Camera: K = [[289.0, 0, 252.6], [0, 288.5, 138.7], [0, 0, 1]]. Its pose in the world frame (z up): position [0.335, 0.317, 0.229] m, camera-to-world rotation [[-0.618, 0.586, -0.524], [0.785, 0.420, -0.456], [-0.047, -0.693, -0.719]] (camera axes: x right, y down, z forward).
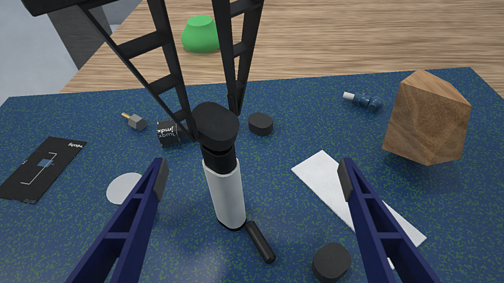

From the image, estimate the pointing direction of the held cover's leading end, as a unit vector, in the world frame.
[-0.06, -0.34, -0.94]
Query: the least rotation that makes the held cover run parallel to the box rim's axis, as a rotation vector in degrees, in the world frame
[20, -3, 0]
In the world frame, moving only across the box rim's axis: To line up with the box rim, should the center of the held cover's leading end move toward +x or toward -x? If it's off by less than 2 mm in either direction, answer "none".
none
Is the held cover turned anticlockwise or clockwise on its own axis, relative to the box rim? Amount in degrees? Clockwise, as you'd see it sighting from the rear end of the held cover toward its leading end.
11 degrees anticlockwise
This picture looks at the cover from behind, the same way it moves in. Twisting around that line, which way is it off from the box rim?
Counterclockwise.
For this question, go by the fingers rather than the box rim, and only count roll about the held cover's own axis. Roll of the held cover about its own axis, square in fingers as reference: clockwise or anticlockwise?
Anticlockwise
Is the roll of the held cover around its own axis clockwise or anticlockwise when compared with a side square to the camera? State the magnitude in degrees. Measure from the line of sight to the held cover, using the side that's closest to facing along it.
26 degrees clockwise
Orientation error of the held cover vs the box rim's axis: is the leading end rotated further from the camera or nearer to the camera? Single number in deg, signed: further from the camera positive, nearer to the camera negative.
18
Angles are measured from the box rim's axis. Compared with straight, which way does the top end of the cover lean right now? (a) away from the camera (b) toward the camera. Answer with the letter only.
b
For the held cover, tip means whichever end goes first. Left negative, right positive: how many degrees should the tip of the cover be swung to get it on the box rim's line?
10°
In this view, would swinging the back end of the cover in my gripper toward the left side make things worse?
No
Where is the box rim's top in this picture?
[216, 144]
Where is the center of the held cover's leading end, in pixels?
[213, 132]
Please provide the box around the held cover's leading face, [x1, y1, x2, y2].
[190, 114, 236, 151]
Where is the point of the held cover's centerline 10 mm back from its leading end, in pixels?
[214, 123]
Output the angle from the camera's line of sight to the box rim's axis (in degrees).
44
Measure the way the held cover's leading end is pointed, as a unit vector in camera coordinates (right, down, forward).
[-0.19, 0.48, 0.86]
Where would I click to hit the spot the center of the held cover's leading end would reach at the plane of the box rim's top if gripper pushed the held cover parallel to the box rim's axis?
[216, 145]
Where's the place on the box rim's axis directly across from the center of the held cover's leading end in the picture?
[214, 130]
